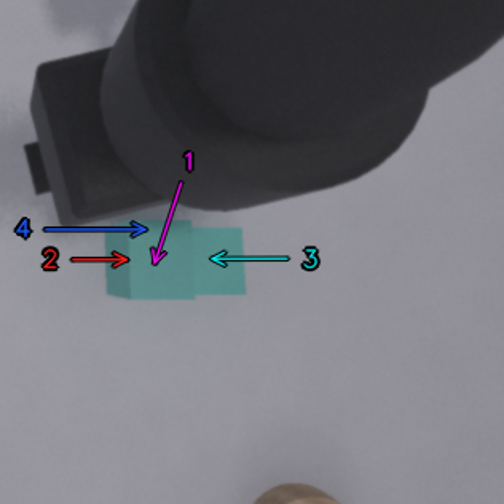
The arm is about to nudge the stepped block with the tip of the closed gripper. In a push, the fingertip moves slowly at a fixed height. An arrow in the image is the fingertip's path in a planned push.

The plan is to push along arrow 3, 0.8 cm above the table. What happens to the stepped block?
It slides along with almost no turn.
